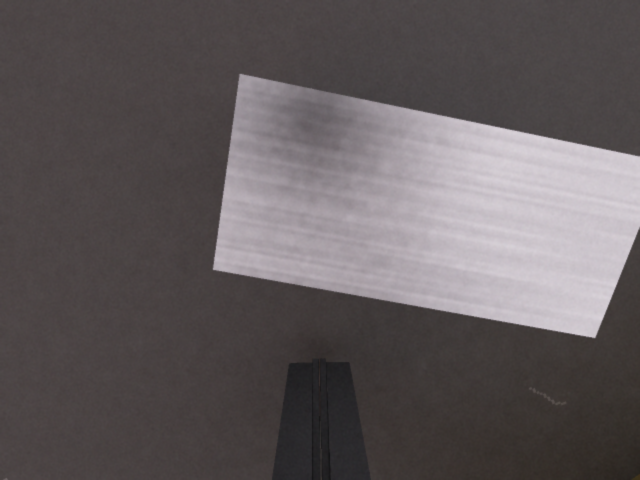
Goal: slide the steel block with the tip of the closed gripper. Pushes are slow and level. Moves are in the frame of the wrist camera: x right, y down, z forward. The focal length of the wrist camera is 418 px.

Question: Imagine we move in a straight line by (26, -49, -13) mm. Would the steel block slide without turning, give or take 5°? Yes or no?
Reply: No

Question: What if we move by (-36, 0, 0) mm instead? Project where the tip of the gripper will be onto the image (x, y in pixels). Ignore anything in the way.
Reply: (155, 381)

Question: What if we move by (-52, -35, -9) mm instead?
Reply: (52, 215)
